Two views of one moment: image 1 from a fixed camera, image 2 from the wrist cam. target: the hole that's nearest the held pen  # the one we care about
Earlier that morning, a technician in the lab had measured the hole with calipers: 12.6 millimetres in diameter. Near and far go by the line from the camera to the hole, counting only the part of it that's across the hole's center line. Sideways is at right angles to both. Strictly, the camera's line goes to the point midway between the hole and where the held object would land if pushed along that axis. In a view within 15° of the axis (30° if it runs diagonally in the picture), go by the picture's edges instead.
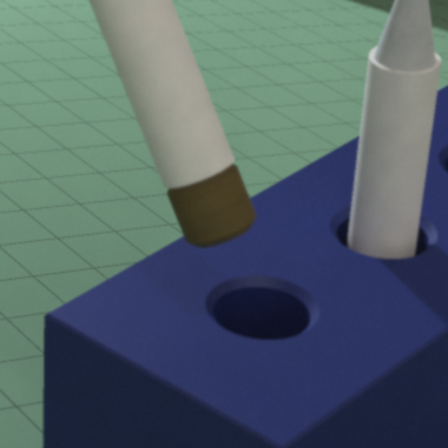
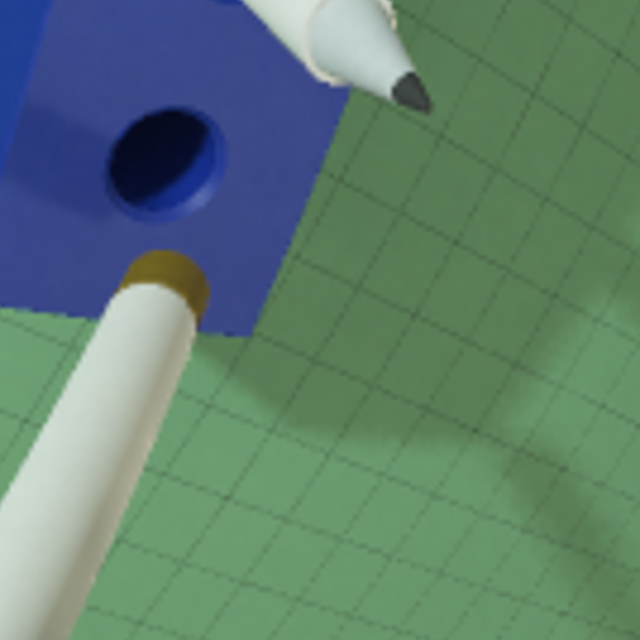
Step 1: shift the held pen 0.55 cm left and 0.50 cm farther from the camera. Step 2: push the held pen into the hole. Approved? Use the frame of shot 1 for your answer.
Not yet. That move goes the wrong way. Swing the held pen's rear end 25° right and 16° closer to the camera, pivoting on its leading end. Move the held pen 0.55 cm right and 0.50 cm farther from the camera. Then guide it straight in.
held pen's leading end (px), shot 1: [223, 235]
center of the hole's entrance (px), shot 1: [262, 306]
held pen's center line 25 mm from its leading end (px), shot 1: [150, 49]
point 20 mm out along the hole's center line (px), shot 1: [273, 173]
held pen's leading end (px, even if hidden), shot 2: [168, 285]
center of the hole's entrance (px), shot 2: [166, 166]
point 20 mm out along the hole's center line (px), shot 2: [224, 261]
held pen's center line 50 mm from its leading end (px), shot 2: [18, 597]
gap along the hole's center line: 1.35 cm
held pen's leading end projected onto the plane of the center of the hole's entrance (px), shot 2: [134, 220]
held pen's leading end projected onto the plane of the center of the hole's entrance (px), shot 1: [217, 324]

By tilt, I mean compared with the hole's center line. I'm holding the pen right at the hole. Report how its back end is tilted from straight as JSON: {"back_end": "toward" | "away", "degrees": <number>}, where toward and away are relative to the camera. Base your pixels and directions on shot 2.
{"back_end": "toward", "degrees": 19}

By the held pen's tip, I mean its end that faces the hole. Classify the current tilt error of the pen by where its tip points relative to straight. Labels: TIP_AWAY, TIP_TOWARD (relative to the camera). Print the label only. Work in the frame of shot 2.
TIP_AWAY

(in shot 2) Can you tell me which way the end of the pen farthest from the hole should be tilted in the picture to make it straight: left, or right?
Right

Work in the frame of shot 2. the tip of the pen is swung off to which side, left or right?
right
